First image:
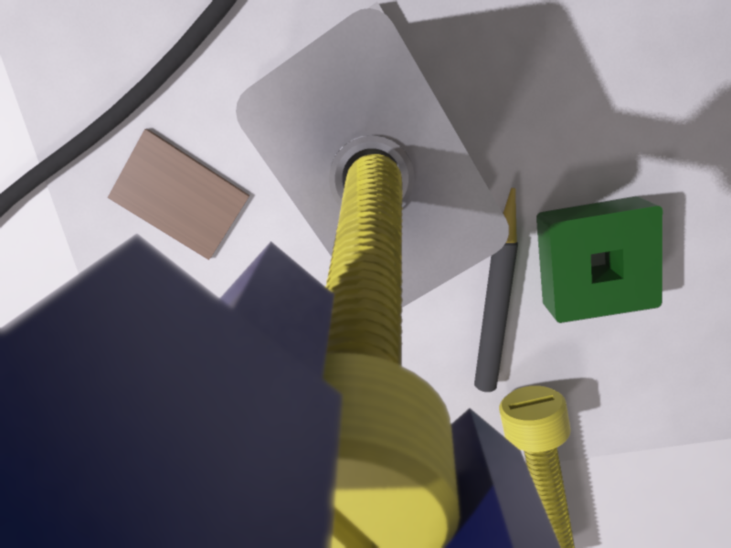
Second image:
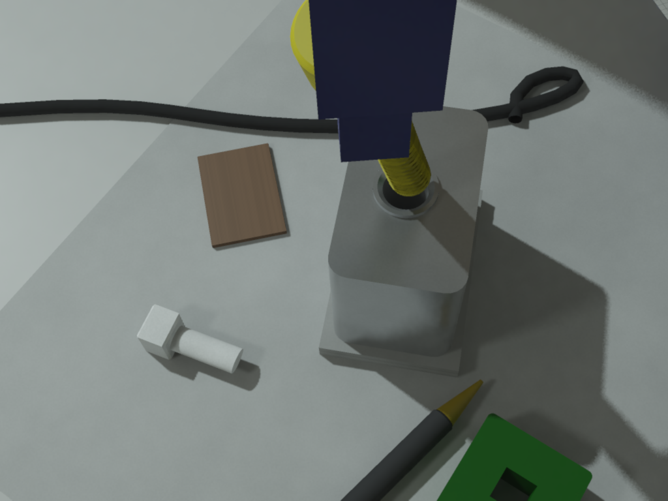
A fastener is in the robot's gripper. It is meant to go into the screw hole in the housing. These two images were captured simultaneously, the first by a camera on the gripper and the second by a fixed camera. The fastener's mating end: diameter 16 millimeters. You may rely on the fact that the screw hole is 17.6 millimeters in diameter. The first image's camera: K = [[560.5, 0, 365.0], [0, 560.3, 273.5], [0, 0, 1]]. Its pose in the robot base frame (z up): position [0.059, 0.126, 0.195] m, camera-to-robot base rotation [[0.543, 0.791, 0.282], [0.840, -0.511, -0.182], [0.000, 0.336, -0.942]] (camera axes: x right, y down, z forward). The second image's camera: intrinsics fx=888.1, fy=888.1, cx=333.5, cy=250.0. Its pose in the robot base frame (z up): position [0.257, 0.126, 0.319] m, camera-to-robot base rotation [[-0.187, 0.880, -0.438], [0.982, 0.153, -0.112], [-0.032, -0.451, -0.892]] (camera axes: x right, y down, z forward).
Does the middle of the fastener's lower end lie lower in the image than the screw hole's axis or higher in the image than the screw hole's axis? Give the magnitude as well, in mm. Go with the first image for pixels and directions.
1.1 mm higher
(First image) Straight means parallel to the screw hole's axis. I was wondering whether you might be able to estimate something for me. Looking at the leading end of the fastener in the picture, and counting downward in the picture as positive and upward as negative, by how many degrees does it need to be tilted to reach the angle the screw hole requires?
+15°
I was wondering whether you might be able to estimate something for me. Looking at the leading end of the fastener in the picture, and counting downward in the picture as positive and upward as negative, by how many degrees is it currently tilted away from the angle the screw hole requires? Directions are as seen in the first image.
-15°
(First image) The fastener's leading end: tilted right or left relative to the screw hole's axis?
right
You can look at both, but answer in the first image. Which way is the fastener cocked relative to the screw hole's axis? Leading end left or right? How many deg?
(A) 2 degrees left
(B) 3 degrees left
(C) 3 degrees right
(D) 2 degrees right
C
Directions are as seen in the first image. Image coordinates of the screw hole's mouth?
(371, 179)
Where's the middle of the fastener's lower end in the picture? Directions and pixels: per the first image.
(374, 179)
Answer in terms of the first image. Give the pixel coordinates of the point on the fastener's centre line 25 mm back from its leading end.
(370, 222)
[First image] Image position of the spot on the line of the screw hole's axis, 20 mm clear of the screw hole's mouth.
(372, 193)
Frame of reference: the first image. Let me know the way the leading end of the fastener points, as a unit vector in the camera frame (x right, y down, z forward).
[0.06, -0.56, 0.83]
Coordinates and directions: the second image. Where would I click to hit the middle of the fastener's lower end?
(410, 177)
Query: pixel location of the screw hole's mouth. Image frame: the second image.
(406, 186)
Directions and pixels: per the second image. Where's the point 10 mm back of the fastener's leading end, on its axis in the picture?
(405, 167)
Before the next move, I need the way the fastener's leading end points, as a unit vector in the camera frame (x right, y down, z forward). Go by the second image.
[0.25, 0.30, 0.92]
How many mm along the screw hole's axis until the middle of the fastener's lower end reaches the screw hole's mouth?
6.1 mm
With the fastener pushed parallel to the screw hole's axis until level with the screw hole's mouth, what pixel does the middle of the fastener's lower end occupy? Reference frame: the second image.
(409, 186)
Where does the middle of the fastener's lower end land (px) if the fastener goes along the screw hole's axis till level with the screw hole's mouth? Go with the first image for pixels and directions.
(374, 175)
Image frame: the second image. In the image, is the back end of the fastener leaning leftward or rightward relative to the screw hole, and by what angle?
Leftward, 11°
